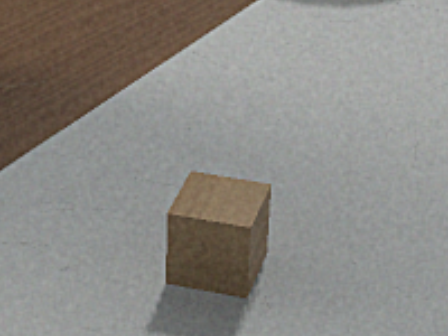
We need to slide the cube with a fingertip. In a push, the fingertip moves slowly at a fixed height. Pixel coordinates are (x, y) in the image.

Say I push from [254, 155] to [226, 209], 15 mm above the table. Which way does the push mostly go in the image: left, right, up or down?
down

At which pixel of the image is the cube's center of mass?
[218, 233]

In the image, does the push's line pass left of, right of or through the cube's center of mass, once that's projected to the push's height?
Through it

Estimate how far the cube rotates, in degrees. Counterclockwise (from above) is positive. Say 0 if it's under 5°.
0
